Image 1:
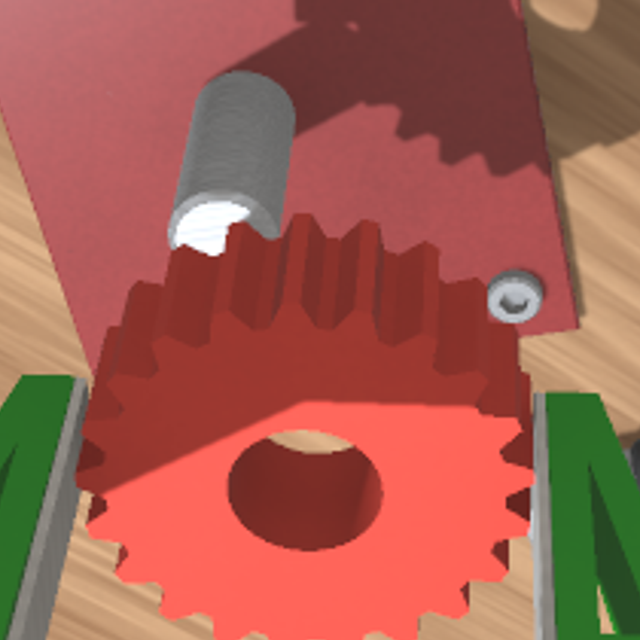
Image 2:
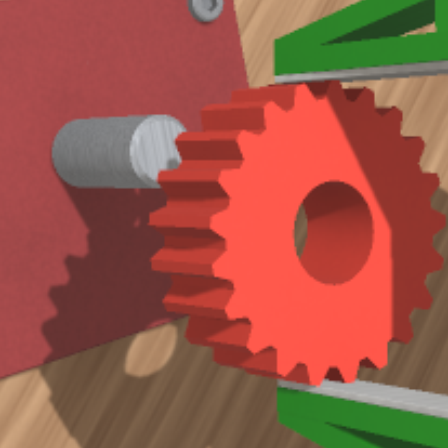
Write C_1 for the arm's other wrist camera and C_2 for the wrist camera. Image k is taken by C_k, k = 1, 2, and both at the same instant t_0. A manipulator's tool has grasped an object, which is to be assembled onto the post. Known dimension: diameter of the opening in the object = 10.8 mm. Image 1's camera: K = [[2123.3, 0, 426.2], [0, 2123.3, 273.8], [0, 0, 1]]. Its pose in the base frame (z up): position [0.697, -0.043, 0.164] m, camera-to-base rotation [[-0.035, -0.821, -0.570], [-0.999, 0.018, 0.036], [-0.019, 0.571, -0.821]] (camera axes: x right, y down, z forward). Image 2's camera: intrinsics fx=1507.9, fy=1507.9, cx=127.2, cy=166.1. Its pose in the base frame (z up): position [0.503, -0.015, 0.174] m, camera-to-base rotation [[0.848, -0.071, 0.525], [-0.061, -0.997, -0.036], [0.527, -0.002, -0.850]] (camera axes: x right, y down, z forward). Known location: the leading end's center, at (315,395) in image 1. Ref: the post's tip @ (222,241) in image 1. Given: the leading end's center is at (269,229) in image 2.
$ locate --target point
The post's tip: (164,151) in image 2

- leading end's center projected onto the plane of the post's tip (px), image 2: (168,223)
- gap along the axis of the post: 20.1 mm
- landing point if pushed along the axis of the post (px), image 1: (330,241)
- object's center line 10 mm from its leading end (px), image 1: (305,483)
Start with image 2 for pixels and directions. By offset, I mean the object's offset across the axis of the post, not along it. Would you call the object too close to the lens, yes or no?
No
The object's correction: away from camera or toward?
Toward the camera.
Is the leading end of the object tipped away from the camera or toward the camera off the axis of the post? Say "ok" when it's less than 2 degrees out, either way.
ok
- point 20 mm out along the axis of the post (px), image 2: (265,149)
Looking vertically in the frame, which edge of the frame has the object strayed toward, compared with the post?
The bottom edge
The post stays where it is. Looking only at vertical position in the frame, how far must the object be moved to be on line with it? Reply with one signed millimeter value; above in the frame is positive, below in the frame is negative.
+8.7 mm
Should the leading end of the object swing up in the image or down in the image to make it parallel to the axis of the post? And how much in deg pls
0 degrees
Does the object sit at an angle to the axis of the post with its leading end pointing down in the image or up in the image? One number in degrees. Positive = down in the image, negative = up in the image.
0
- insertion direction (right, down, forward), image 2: [-0.53, 0.00, 0.85]
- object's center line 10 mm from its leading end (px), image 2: (328,232)
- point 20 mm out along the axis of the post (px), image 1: (195,394)
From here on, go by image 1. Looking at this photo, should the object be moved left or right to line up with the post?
It should be moved left.
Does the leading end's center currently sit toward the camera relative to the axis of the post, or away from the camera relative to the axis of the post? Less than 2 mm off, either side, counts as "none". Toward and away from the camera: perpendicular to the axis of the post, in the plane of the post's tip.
none
